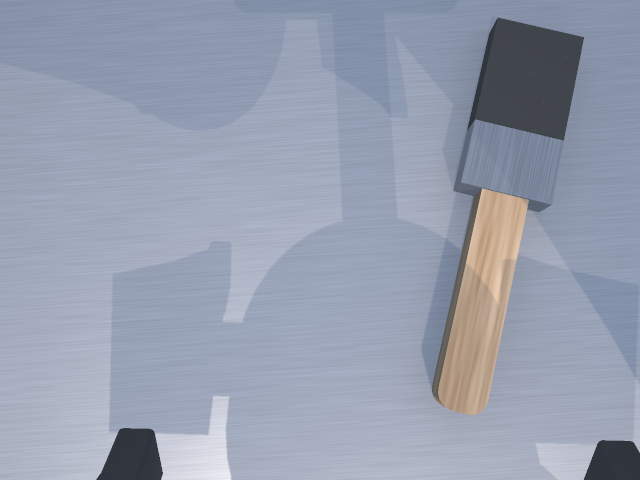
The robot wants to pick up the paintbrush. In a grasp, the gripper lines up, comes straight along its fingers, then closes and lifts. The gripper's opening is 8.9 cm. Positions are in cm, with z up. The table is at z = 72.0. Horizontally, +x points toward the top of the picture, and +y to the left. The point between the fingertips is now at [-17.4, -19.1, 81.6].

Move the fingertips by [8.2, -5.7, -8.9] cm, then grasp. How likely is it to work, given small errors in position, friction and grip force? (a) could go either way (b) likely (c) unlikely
b

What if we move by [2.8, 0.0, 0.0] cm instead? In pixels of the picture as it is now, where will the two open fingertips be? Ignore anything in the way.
[165, 317] and [577, 326]

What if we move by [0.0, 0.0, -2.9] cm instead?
[192, 428] and [536, 437]

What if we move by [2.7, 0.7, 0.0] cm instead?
[132, 319] and [544, 328]

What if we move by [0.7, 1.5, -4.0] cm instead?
[150, 397] and [466, 405]

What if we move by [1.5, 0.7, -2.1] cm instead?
[159, 373] and [517, 381]
